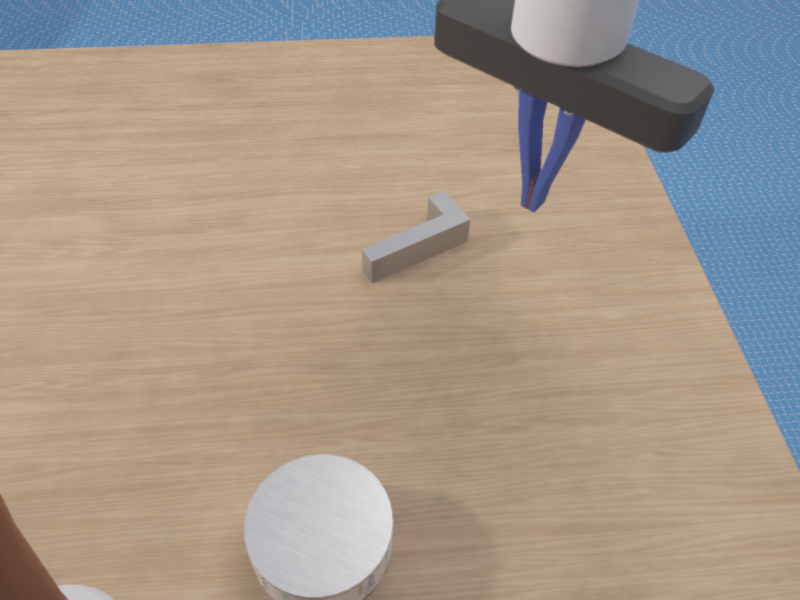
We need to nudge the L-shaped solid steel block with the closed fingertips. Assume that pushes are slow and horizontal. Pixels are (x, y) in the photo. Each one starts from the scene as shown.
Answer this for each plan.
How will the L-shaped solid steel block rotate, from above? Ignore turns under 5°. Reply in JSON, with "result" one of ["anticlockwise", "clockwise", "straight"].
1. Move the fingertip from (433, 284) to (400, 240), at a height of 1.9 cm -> {"result": "clockwise"}
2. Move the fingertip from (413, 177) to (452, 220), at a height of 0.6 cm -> {"result": "clockwise"}
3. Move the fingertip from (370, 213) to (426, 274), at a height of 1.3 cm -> {"result": "anticlockwise"}
